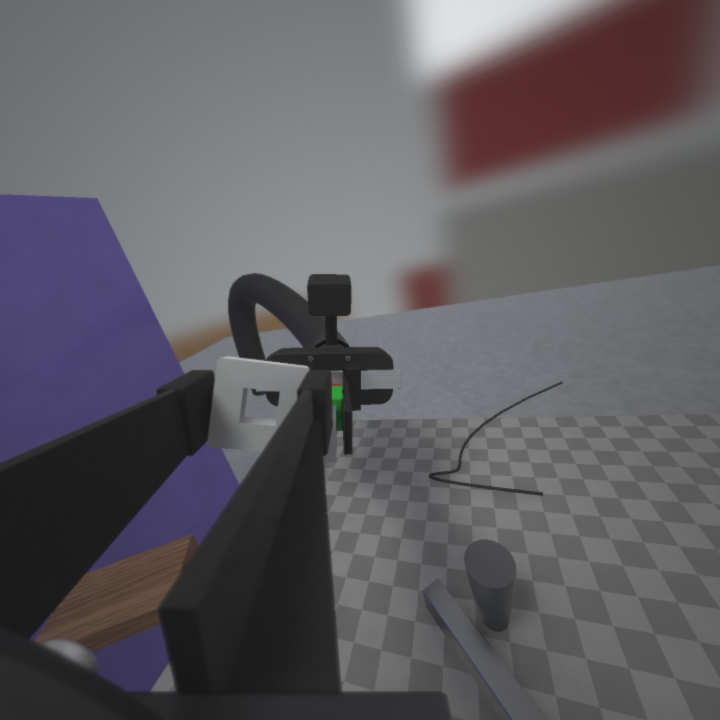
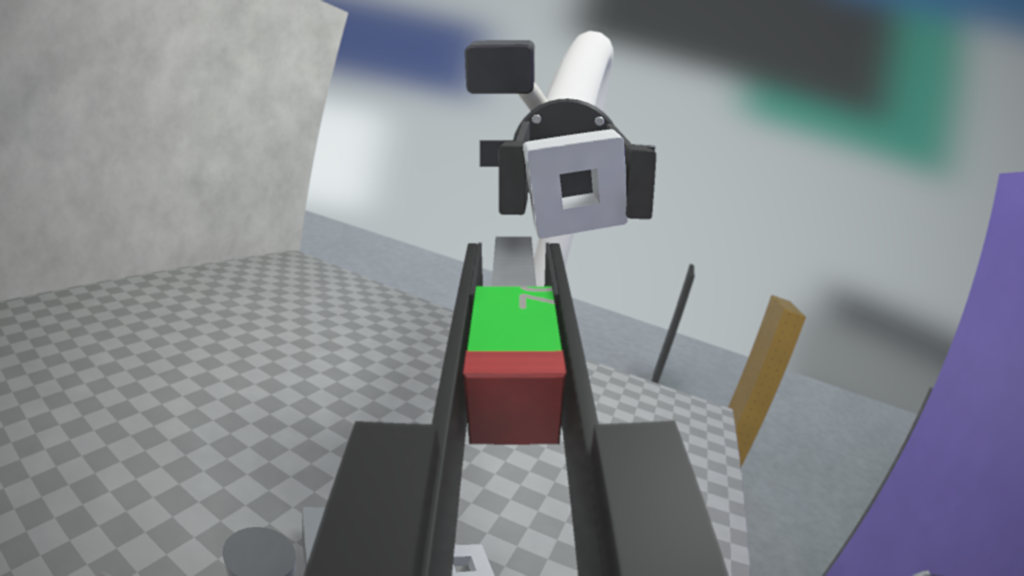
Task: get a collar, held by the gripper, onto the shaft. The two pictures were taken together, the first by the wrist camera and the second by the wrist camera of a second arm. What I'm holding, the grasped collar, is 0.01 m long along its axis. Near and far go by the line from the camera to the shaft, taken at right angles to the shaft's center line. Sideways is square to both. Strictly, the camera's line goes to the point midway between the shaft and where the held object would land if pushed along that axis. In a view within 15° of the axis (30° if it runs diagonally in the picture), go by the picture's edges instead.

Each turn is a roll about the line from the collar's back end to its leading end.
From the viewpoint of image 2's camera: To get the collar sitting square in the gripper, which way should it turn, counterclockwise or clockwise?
clockwise
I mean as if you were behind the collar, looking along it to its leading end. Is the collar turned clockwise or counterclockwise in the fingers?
clockwise
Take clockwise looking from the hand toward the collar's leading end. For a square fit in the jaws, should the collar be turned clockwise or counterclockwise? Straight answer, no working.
counterclockwise
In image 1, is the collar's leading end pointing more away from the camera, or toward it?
away
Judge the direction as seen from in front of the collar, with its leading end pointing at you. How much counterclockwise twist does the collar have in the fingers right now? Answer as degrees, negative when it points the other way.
8
